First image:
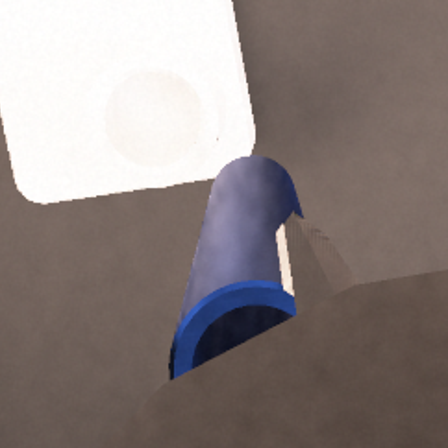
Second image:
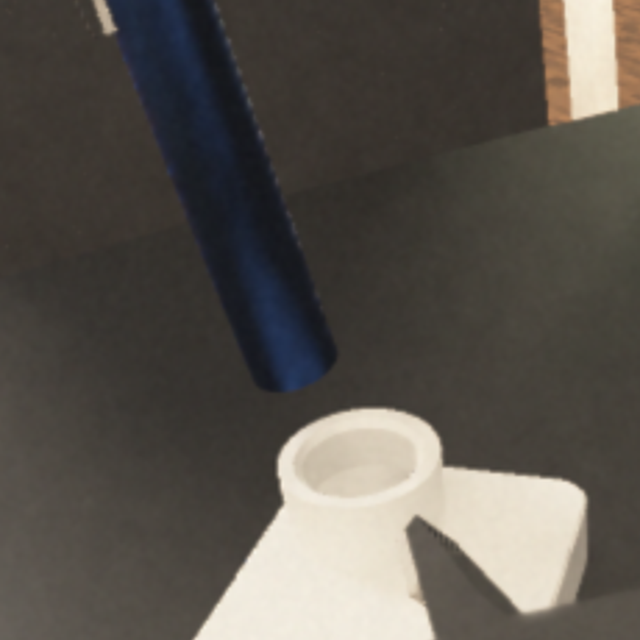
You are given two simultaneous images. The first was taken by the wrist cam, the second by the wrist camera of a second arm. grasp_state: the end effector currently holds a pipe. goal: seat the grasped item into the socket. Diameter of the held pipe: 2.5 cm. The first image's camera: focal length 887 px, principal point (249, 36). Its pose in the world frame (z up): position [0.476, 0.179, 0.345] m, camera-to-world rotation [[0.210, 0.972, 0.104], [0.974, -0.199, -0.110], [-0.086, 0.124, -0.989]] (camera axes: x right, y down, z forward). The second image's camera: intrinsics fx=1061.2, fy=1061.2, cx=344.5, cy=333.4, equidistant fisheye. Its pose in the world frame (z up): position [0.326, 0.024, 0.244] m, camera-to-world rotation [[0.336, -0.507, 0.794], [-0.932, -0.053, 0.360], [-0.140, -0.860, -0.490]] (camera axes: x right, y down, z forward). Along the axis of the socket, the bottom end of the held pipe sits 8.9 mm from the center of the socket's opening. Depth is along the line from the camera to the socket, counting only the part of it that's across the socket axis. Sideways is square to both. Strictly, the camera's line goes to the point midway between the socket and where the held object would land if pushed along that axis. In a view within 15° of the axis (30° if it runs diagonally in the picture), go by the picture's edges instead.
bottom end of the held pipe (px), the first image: (253, 197)
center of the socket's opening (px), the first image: (150, 121)
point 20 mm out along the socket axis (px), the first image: (136, 137)
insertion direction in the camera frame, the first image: [0.09, -0.12, 0.99]
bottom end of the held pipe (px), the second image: (294, 363)
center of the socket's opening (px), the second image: (358, 455)
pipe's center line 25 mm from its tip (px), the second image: (266, 289)
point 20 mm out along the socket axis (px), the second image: (347, 389)
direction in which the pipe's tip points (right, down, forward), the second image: [0.28, 0.80, 0.53]
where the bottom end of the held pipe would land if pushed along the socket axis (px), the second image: (299, 390)
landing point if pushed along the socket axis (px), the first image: (255, 188)
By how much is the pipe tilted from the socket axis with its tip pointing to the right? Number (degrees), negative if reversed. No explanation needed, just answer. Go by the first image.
-1.0
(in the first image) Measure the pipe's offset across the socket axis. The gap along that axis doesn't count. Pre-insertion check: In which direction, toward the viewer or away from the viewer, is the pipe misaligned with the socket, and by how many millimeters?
Away from the viewer, 2.9 mm
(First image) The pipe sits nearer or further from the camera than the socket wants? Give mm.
Further, 2.9 mm.
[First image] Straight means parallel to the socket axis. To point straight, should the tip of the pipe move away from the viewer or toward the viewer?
toward
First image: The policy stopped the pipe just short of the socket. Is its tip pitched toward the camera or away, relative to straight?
Its tip is pitched away from the camera.
